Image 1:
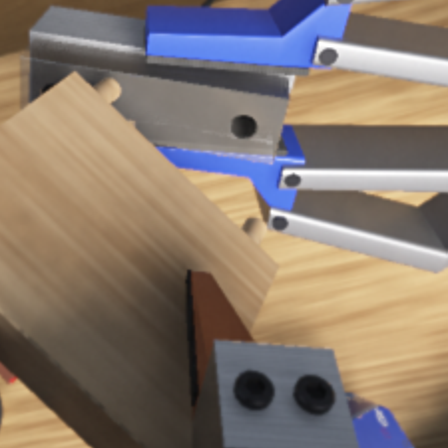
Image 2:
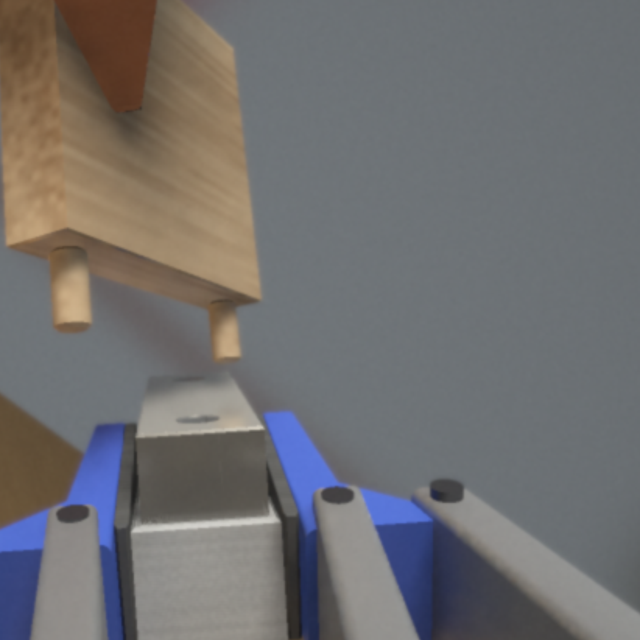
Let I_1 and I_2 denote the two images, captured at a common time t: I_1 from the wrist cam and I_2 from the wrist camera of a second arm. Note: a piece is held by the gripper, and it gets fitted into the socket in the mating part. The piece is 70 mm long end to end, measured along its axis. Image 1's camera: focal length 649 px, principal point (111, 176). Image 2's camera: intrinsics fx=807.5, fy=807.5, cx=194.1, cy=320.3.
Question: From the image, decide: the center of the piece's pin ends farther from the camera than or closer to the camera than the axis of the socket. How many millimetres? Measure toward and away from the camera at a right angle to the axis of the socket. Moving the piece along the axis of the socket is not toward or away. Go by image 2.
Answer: 11.1 mm closer
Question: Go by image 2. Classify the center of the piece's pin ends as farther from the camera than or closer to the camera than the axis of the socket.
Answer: Closer
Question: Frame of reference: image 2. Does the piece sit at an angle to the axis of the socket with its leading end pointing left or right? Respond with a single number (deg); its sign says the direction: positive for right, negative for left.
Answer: 1
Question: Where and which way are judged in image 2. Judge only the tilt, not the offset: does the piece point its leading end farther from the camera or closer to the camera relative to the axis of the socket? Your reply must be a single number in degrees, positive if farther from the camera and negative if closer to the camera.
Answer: -16
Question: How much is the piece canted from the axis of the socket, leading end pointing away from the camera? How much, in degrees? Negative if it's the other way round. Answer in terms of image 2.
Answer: -16
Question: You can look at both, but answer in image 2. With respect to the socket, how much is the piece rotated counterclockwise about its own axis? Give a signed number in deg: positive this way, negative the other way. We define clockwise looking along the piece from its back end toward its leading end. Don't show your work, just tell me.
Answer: -31
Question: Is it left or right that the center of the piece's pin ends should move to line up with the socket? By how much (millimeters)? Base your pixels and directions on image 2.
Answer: 5.0 mm right
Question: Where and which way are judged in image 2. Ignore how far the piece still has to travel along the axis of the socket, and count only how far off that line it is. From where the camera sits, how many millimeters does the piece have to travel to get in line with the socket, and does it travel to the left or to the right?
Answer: 5.0 mm, to the right
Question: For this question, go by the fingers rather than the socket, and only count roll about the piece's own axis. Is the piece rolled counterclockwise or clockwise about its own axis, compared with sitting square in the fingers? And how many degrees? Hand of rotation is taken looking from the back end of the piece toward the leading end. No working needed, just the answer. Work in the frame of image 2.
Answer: 31° clockwise
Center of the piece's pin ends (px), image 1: (183, 156)
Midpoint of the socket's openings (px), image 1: (146, 111)
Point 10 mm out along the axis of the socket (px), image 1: (140, 130)
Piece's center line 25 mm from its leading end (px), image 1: (139, 211)
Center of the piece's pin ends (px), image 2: (161, 348)
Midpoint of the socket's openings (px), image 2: (192, 395)
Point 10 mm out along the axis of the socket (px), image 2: (189, 342)
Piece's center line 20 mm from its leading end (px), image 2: (152, 236)
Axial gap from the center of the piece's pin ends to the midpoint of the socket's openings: 10.2 mm
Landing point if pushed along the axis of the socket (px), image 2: (165, 407)
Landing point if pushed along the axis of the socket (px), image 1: (187, 136)
